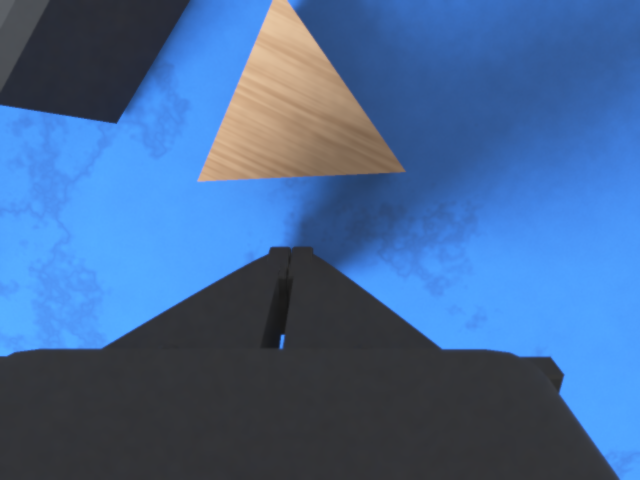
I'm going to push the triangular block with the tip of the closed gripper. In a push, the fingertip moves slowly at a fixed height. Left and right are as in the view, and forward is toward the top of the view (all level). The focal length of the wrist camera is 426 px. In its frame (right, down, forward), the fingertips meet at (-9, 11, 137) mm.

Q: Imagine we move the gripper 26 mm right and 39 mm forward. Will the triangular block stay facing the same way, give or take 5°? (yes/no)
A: no

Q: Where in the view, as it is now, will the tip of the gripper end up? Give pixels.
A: (375, 148)

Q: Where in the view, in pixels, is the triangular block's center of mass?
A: (296, 120)
